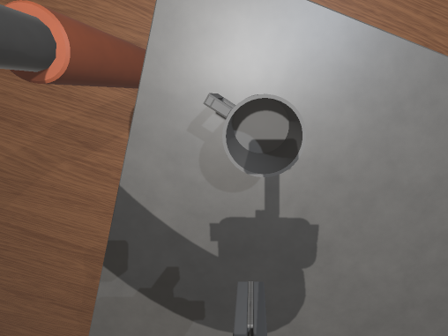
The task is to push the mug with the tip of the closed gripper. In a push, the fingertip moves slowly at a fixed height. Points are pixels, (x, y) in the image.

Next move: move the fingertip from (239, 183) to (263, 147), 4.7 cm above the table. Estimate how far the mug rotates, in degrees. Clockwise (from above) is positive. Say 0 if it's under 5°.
-24
